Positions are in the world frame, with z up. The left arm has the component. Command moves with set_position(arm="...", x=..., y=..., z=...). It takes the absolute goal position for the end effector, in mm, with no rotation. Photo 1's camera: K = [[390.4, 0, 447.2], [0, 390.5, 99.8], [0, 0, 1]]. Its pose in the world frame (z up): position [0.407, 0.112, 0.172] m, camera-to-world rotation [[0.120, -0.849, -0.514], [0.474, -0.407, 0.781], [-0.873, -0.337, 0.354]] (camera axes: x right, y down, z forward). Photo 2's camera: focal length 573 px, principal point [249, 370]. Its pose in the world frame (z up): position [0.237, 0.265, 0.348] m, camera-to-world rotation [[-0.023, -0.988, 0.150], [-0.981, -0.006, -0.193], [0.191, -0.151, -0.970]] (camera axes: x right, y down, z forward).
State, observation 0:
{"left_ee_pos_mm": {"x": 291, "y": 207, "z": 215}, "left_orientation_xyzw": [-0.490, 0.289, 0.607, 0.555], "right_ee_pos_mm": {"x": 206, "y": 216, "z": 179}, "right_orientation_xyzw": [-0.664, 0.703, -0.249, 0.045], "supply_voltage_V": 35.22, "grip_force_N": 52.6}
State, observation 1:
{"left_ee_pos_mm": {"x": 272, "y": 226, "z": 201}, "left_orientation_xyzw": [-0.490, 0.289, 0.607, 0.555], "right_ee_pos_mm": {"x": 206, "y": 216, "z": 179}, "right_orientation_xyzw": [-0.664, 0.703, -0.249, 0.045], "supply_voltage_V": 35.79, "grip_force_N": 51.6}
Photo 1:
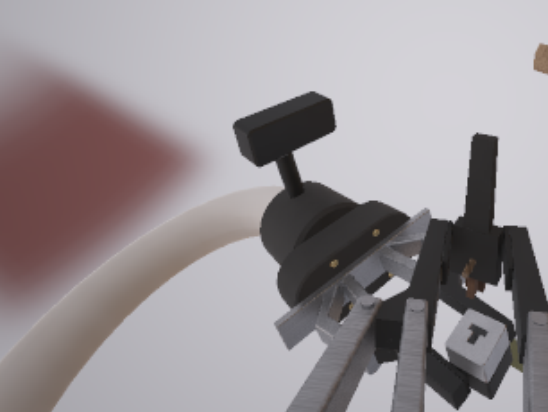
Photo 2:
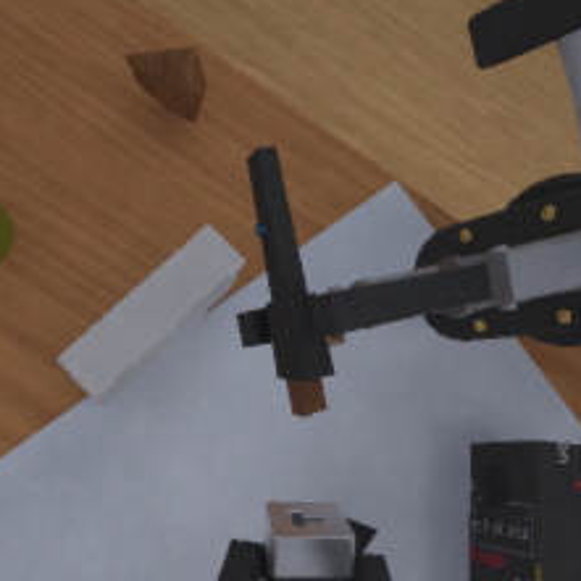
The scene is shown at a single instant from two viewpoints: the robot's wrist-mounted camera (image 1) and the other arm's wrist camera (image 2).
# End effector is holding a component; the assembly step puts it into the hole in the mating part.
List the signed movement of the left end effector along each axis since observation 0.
{"x": -19, "y": 19, "z": -14}
